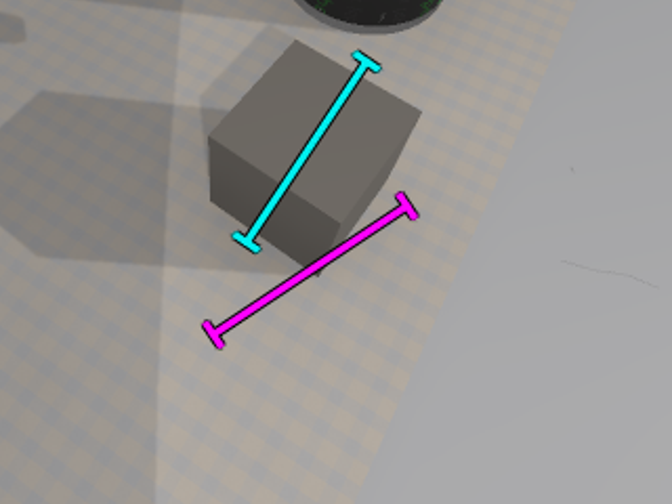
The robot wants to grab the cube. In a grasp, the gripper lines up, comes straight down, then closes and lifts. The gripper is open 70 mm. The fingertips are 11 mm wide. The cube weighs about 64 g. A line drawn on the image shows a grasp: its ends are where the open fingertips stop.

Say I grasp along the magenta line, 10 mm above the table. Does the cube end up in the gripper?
No.
